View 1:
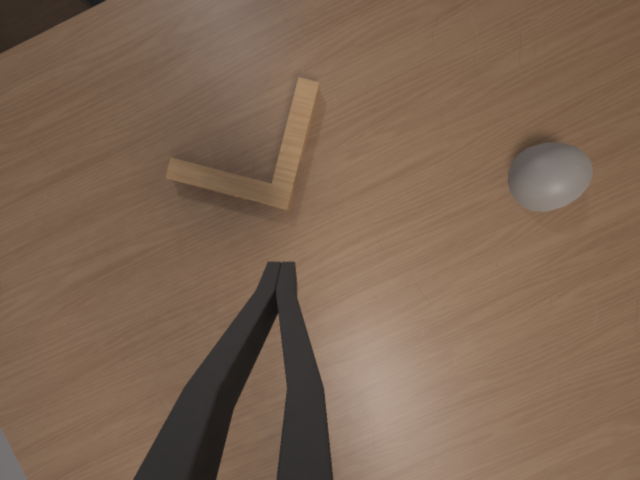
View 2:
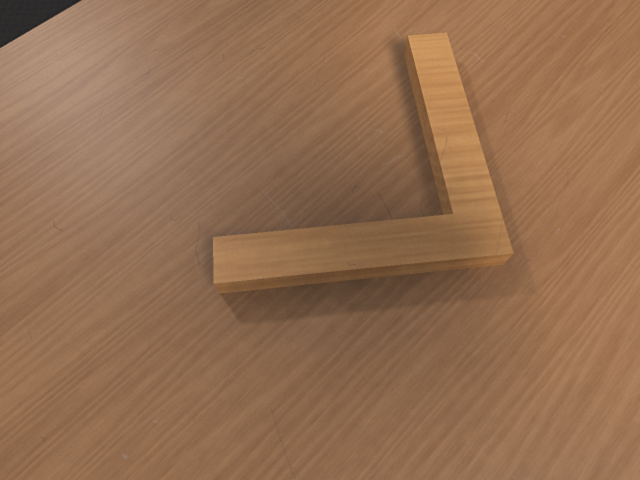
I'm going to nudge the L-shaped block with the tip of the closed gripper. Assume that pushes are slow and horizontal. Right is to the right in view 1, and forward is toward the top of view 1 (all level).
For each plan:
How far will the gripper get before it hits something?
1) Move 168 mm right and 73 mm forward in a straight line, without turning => All the way
